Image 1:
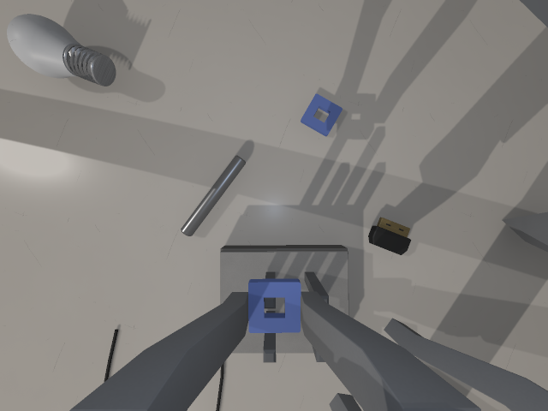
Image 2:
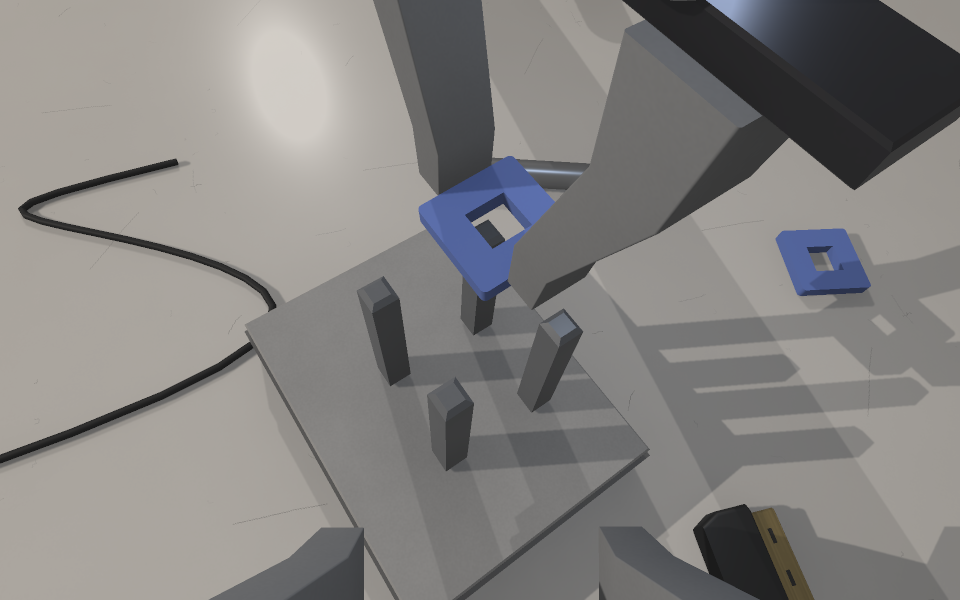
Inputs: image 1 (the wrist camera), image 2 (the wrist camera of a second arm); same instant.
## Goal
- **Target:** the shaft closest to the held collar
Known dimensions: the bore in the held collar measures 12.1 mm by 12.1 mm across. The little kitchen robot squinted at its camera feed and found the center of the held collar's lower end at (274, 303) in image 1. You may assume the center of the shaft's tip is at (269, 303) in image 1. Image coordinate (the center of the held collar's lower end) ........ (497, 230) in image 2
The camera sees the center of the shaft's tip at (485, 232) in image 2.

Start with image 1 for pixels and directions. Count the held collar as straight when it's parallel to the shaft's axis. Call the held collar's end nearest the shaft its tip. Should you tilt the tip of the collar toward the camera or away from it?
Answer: away
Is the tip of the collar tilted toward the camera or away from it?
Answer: toward
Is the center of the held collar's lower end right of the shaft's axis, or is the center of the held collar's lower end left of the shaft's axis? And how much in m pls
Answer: Right, 0.003 m
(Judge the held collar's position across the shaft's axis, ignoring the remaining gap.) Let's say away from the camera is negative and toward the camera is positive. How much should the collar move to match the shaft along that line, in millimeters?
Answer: -2 mm
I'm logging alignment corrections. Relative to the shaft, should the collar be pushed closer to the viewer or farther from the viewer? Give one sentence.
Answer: It should be pushed farther from the viewer.
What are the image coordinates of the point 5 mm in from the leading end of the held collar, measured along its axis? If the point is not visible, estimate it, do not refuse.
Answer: (274, 307)
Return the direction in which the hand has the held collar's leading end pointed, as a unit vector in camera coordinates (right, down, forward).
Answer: [-0.01, -0.06, 1.00]
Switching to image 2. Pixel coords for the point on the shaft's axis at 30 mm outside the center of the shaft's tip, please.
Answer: (493, 153)
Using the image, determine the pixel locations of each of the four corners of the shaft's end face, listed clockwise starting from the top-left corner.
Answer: (472, 230), (487, 222), (498, 234), (482, 243)
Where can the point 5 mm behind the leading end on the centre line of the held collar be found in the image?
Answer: (498, 220)
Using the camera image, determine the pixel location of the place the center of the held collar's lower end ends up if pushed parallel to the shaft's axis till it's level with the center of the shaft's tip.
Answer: (496, 238)
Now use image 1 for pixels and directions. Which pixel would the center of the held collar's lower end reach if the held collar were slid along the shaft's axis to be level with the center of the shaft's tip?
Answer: (274, 300)
